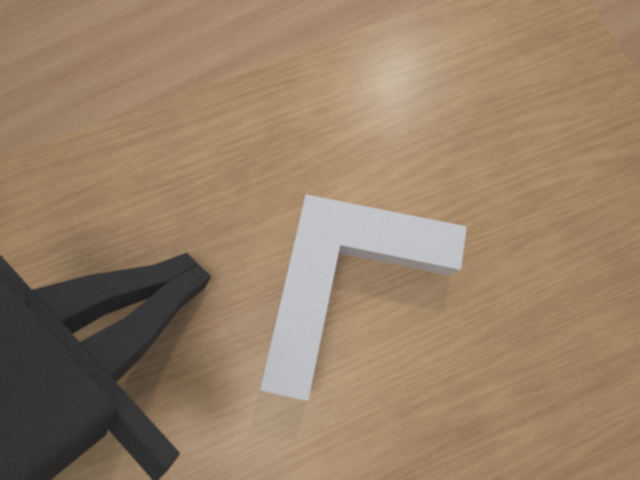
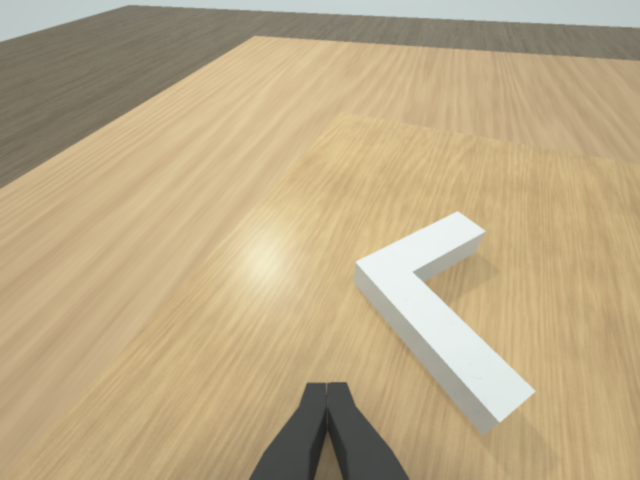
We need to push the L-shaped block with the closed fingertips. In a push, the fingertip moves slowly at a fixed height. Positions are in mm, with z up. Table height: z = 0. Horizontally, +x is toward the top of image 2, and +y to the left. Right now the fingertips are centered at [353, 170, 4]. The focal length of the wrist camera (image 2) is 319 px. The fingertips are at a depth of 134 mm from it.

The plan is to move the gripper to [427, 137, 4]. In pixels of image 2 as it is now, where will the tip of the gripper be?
[382, 259]

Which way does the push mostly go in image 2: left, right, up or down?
up

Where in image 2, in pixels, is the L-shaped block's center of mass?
[429, 293]

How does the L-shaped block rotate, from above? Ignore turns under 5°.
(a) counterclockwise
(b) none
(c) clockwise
c

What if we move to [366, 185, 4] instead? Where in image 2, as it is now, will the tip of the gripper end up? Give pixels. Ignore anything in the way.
[293, 362]
